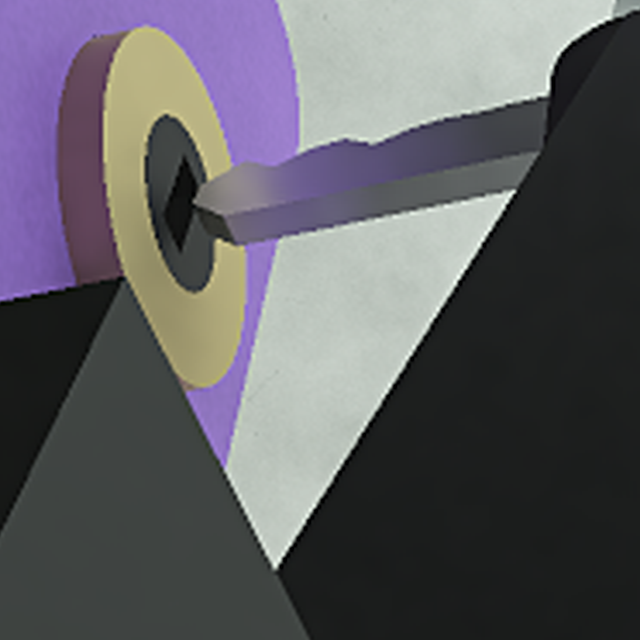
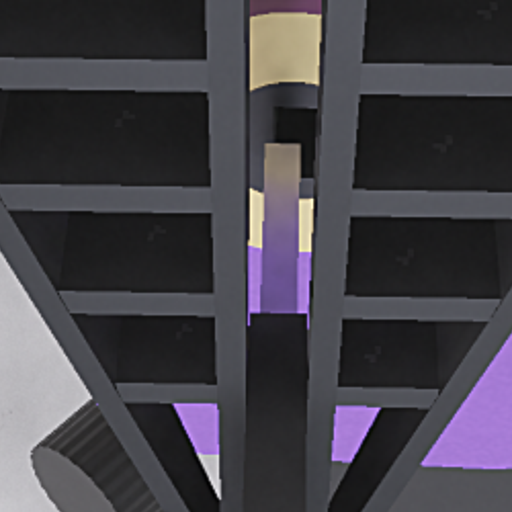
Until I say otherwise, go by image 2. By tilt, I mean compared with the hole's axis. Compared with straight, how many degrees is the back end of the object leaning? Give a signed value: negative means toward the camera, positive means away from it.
-5°

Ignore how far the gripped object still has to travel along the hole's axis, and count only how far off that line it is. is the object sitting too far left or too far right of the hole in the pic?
too far left

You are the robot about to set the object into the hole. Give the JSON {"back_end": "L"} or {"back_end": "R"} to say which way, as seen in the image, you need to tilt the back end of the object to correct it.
{"back_end": "L"}
